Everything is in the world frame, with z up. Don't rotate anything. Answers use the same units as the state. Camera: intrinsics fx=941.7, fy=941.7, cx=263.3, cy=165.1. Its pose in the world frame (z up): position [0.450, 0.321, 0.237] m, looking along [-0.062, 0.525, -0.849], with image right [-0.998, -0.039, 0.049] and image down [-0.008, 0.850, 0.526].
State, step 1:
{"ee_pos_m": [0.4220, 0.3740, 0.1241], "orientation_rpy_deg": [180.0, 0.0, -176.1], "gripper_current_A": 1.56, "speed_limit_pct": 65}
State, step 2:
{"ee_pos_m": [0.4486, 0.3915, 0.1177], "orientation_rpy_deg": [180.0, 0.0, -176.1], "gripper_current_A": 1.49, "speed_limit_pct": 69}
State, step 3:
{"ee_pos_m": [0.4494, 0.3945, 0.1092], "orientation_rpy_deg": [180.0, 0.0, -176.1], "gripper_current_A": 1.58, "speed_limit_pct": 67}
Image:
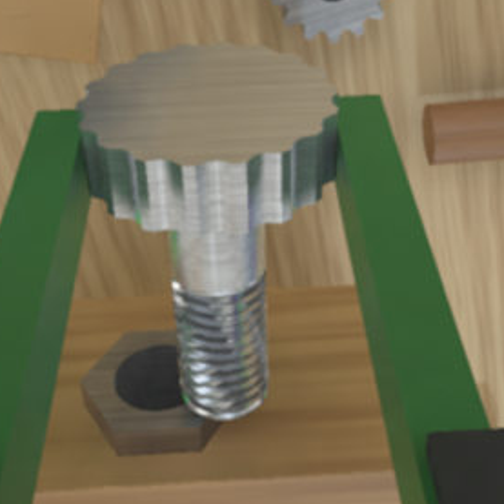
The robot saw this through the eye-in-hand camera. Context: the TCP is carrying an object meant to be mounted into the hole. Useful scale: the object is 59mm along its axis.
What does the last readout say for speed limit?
67%

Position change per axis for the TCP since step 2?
[0.0008, 0.0030, -0.0085]

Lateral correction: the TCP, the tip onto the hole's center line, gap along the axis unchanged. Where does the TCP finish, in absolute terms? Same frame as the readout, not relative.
[0.4614, 0.3953, 0.1039]

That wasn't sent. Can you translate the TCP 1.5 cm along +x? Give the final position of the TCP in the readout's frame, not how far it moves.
[0.4644, 0.3945, 0.1092]
